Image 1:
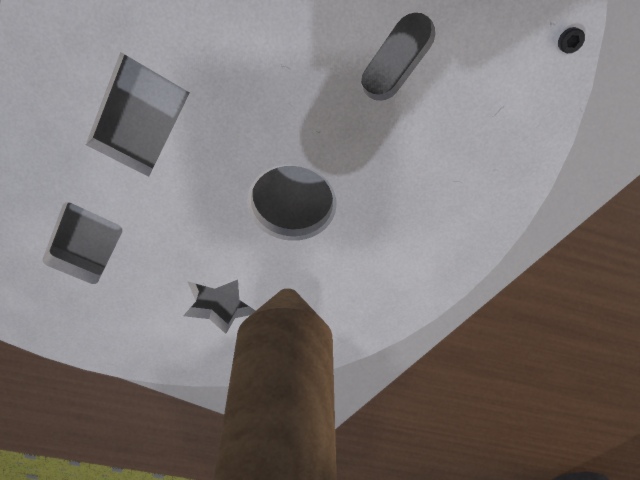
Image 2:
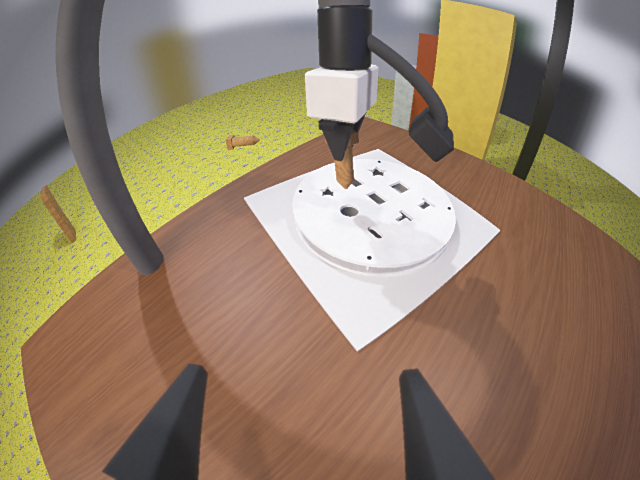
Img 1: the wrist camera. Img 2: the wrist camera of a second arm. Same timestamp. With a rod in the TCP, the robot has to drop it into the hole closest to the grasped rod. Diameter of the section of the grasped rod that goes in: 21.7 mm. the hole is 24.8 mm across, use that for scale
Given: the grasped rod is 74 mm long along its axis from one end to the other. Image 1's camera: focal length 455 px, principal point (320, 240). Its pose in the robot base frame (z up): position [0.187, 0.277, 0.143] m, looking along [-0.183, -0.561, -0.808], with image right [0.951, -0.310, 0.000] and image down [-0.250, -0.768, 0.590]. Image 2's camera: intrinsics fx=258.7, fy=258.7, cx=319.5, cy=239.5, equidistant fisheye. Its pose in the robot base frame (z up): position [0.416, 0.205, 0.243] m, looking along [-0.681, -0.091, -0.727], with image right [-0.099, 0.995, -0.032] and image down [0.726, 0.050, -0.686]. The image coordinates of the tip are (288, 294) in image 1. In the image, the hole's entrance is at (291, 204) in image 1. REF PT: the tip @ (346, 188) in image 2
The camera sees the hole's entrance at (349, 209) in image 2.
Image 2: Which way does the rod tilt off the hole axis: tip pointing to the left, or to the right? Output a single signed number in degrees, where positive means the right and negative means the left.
6
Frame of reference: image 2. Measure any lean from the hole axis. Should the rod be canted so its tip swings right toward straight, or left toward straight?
Left
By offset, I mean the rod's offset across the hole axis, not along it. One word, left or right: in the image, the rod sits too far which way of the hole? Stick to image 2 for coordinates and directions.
left
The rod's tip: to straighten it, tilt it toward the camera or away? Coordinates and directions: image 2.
Away, by 2°.
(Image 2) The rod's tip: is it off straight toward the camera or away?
Toward, by 2°.
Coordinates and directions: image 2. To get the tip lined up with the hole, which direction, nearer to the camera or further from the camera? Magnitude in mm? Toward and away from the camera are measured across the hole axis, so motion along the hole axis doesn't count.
1.4 mm nearer
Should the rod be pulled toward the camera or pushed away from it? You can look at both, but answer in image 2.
pulled
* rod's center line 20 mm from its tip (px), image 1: (283, 365)
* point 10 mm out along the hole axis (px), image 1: (290, 223)
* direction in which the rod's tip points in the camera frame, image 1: [0.00, -0.67, 0.74]
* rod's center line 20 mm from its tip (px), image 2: (344, 174)
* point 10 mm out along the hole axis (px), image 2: (350, 203)
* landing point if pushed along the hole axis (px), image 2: (345, 209)
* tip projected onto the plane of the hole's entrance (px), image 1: (294, 221)
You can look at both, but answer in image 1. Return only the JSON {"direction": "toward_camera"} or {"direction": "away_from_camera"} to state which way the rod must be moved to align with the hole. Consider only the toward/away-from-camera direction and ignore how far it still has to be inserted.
{"direction": "toward_camera"}
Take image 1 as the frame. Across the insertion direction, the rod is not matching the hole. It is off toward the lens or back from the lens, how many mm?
Back from the lens, 5.9 mm.
